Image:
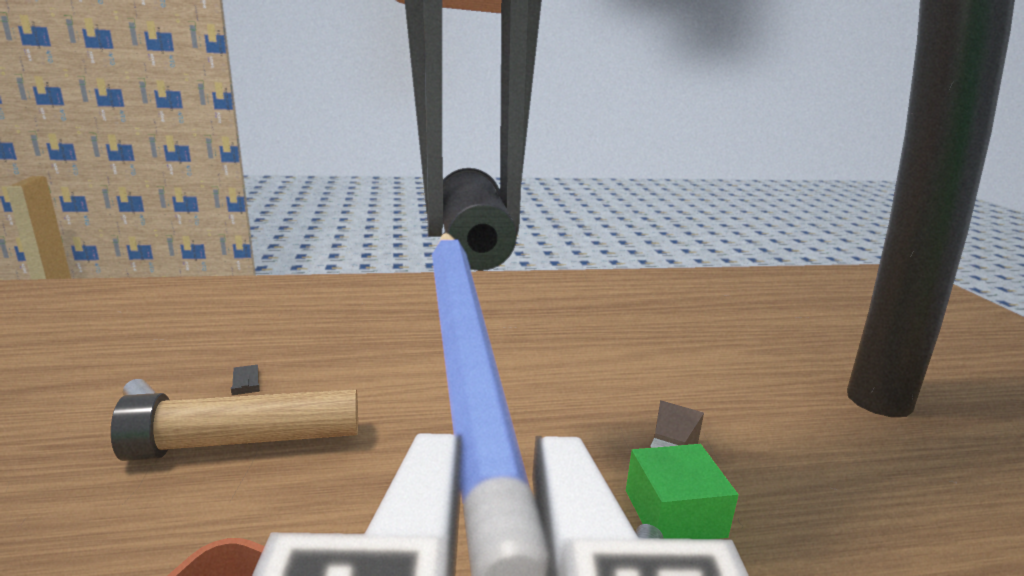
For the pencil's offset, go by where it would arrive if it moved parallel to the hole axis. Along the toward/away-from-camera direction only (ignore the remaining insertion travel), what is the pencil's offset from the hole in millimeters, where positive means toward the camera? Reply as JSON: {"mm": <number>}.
{"mm": 7.8}
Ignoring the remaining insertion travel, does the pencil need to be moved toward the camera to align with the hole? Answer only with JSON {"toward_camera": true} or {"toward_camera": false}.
{"toward_camera": false}
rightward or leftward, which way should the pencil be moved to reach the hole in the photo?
rightward
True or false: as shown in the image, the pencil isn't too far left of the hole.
False
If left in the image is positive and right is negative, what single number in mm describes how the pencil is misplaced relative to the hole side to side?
+10.4 mm
